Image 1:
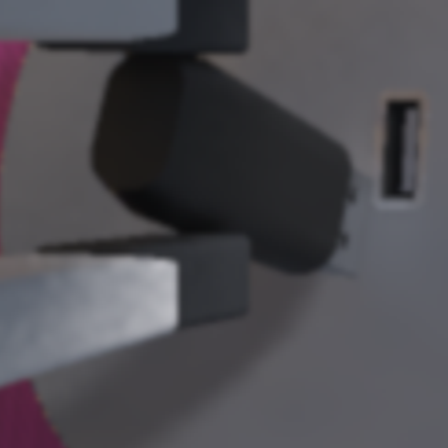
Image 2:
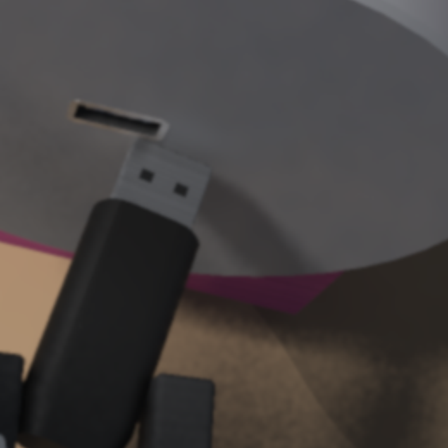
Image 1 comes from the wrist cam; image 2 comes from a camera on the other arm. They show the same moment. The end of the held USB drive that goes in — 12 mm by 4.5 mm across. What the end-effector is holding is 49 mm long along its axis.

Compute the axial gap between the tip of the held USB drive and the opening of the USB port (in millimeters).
1.2 mm
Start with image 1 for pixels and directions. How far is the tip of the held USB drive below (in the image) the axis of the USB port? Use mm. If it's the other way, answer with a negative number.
10.0
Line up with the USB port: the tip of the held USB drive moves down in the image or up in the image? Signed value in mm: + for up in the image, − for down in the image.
10.0
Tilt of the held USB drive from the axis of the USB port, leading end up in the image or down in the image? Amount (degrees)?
Down, 9 degrees
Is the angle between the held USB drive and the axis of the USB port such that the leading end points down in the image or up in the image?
Down
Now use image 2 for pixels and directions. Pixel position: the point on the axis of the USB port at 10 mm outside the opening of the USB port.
(103, 182)
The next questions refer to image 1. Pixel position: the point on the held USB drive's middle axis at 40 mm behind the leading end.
(186, 143)
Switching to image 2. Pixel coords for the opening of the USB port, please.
(116, 120)
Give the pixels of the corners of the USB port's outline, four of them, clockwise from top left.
(78, 103), (162, 123), (155, 137), (72, 117)
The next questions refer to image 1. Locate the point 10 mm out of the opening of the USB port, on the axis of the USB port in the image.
(359, 141)
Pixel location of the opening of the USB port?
(400, 149)
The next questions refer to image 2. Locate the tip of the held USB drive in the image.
(170, 158)
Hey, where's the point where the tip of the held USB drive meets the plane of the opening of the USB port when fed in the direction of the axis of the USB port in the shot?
(172, 150)
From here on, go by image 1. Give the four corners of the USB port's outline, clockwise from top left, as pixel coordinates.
(385, 99), (421, 99), (415, 200), (379, 200)
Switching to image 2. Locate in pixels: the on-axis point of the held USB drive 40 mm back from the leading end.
(82, 395)
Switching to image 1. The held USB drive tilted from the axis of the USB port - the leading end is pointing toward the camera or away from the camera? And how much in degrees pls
Away, 5 degrees
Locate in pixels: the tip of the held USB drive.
(349, 226)
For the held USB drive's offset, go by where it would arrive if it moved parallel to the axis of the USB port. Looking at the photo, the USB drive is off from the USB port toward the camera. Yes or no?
No
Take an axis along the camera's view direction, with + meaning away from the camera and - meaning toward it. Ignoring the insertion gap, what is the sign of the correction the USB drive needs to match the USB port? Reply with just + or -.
-
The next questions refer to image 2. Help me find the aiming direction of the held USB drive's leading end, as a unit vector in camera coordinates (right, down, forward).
[0.39, -0.83, 0.41]
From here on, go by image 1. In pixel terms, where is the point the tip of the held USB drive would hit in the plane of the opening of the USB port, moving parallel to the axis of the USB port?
(354, 227)
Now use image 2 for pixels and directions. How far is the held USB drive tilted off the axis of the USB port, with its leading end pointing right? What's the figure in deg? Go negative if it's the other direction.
8
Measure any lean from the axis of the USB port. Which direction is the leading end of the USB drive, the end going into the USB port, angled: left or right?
right
